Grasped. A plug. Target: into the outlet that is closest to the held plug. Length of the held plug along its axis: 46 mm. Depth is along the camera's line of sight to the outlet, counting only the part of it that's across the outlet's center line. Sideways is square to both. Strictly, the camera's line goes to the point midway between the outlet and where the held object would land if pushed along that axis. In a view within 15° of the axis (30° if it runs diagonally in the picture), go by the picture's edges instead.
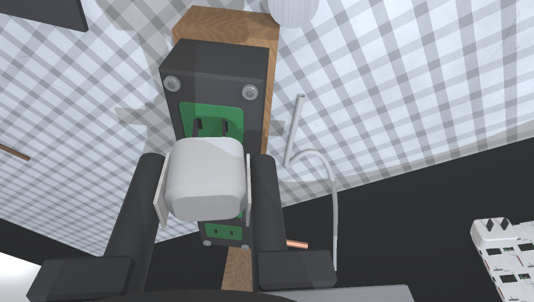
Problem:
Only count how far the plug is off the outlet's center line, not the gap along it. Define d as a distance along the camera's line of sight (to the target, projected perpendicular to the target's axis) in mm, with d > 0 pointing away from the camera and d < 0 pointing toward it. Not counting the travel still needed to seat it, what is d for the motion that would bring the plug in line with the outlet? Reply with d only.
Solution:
3.2
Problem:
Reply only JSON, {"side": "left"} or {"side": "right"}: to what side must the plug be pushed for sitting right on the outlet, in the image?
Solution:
{"side": "right"}
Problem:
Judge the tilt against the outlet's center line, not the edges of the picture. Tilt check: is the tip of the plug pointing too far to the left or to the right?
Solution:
left
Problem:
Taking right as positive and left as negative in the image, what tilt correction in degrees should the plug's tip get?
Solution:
11.6°
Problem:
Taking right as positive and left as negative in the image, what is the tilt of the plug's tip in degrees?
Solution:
-11.6°
